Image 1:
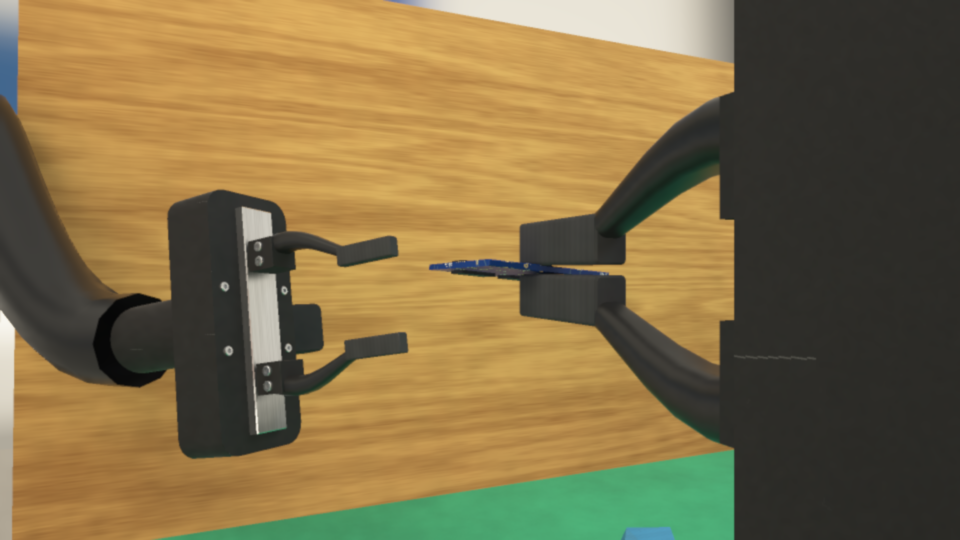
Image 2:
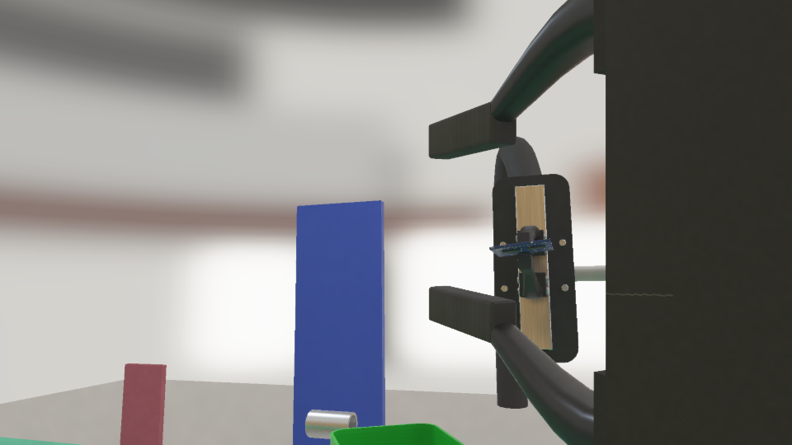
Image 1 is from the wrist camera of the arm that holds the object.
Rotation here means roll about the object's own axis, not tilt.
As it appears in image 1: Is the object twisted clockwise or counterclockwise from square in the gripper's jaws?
Clockwise
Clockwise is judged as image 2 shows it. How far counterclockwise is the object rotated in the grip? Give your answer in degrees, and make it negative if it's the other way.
6
